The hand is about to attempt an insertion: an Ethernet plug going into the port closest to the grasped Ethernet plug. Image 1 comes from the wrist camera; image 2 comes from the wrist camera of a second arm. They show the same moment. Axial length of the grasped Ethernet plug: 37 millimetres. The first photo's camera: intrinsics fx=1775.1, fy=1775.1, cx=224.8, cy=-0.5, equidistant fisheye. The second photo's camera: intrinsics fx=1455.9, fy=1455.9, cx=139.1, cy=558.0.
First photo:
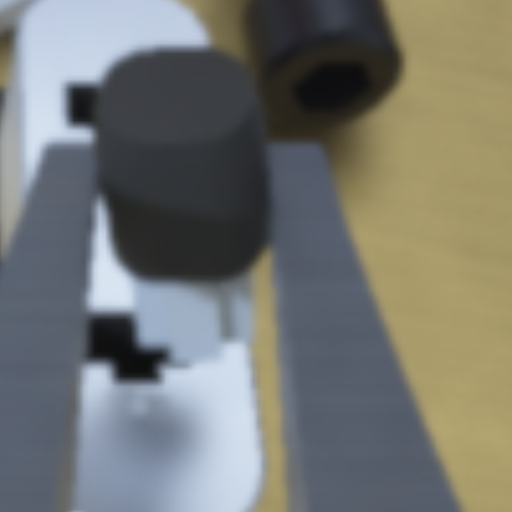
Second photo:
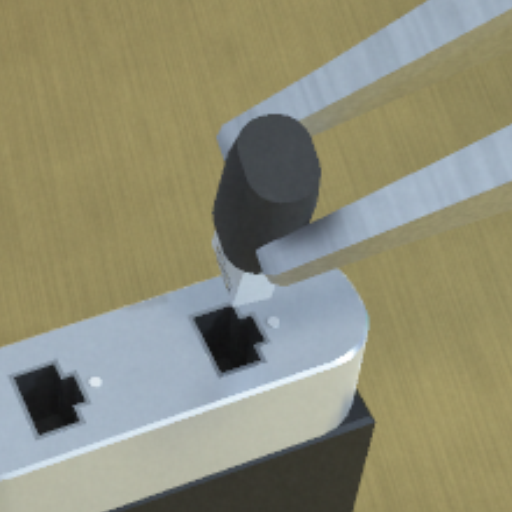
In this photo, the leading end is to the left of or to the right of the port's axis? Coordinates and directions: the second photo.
right

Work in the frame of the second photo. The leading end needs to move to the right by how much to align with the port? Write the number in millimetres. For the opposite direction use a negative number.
-1.4

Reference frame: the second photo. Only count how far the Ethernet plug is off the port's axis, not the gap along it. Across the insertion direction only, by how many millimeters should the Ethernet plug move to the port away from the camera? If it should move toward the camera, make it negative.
-5.8 mm

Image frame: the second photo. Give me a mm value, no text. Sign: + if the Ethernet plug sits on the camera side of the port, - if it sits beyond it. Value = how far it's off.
-5.8

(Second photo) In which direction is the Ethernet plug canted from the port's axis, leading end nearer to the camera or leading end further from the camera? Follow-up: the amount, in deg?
13 deg further

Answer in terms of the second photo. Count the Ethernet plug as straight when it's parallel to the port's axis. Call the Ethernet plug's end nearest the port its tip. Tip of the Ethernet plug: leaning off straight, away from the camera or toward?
Away

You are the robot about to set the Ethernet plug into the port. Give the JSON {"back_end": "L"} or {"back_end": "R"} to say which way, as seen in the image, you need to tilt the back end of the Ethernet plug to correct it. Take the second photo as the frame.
{"back_end": "L"}

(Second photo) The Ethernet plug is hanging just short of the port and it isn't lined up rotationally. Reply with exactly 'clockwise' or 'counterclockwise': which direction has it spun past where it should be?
clockwise

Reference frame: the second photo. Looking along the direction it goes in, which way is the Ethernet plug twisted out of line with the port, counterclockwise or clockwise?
It's twisted 5° clockwise out of line.
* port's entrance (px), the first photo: x=133, y=338
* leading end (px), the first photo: x=197, y=317
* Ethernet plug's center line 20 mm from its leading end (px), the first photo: x=186, y=204
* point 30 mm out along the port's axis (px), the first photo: x=186, y=173
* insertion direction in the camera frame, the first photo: [-0.21, 0.67, 0.71]
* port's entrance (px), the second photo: x=226, y=338
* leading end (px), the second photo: x=240, y=271
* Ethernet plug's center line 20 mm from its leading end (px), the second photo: x=260, y=213
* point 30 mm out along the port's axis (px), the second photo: x=235, y=219
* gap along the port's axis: 10.7 mm
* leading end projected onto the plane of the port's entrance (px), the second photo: x=237, y=311
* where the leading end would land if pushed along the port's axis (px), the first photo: x=178, y=370

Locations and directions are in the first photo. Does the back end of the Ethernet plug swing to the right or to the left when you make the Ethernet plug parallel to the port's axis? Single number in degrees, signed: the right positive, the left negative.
14
